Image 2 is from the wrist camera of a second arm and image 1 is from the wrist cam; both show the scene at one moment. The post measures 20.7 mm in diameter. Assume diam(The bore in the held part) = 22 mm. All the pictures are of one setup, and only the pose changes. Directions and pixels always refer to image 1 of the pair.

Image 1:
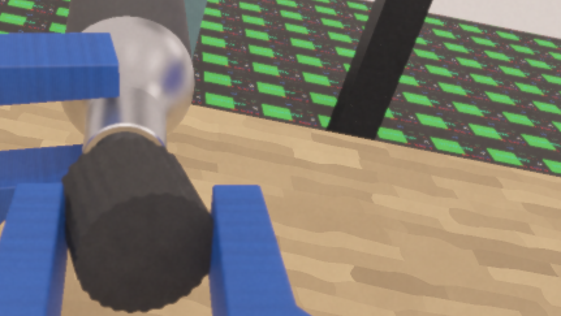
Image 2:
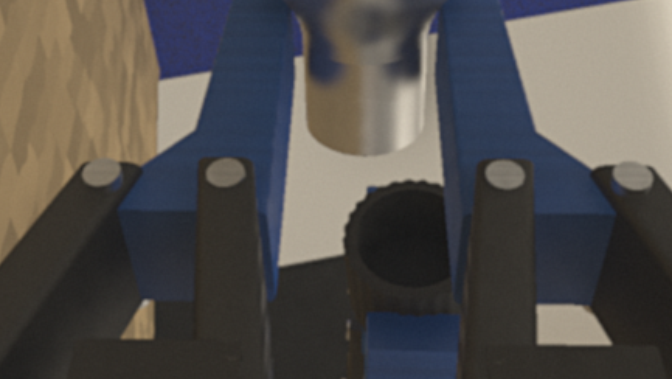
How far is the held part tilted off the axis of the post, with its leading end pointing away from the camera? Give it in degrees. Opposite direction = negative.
4
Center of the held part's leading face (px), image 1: (121, 196)
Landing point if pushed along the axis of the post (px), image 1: (123, 128)

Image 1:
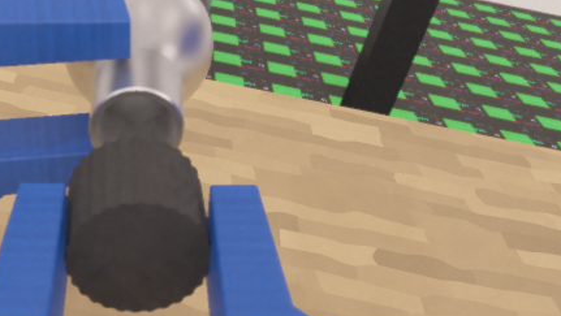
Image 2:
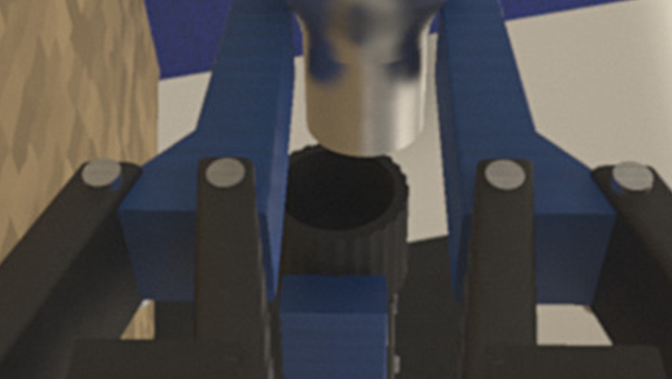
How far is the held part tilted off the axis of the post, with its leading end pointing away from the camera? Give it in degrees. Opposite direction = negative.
0
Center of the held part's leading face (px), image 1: (134, 192)
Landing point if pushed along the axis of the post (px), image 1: (134, 151)

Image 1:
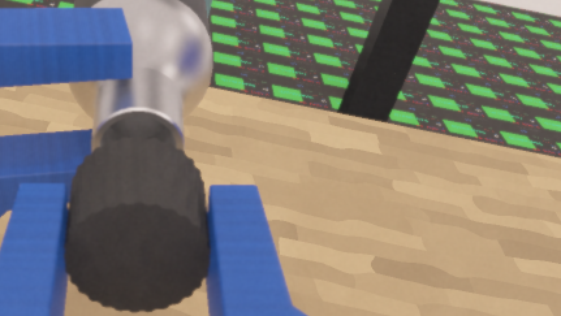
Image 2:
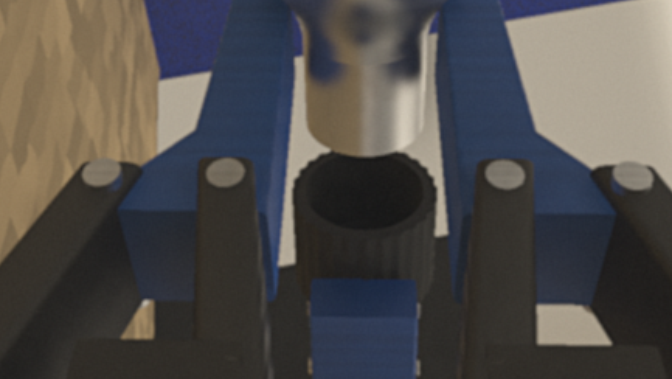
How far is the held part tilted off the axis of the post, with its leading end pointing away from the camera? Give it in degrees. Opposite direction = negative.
0
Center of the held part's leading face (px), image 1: (137, 192)
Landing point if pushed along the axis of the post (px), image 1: (137, 149)

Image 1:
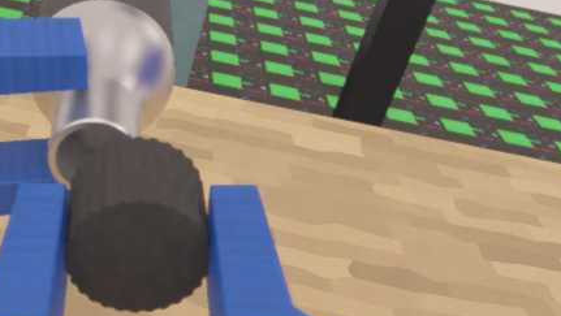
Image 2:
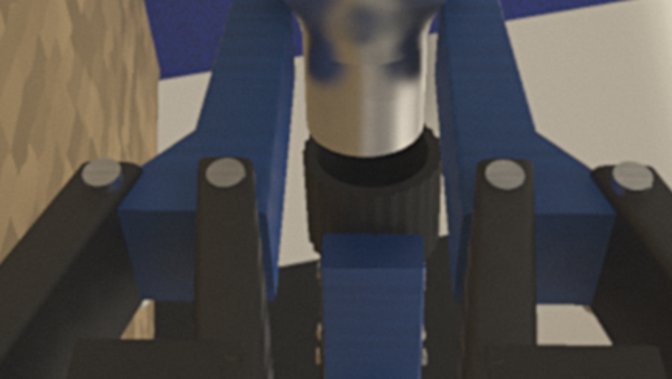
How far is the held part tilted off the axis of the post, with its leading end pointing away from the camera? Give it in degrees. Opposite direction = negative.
1
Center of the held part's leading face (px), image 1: (136, 193)
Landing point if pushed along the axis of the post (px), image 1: (136, 154)
